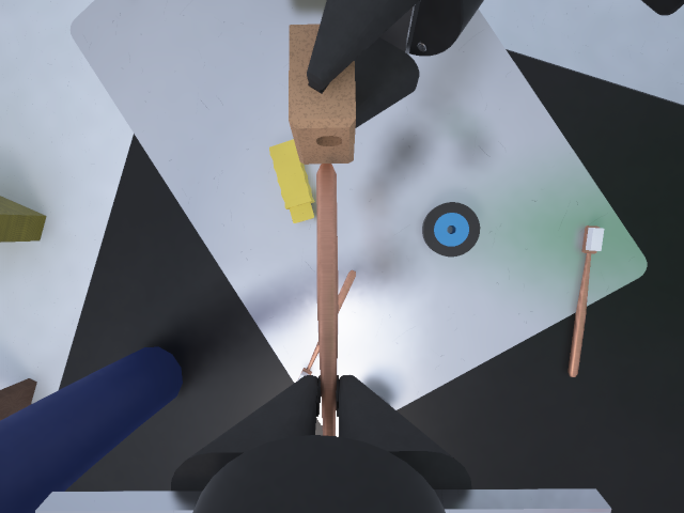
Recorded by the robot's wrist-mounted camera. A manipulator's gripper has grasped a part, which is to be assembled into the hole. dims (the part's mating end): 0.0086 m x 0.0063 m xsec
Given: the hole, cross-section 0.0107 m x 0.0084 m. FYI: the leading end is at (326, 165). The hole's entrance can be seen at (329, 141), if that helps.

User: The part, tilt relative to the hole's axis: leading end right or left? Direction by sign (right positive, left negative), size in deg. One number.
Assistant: 0

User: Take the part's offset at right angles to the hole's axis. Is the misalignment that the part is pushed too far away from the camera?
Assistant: Yes

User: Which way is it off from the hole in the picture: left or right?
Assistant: Left
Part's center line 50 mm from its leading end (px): (327, 281)
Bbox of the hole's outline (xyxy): [316, 135, 342, 146]
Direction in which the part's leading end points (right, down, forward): [-0.01, -0.98, 0.18]
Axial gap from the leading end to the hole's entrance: 5 mm
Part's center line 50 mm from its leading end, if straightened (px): (327, 281)
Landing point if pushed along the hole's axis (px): (326, 154)
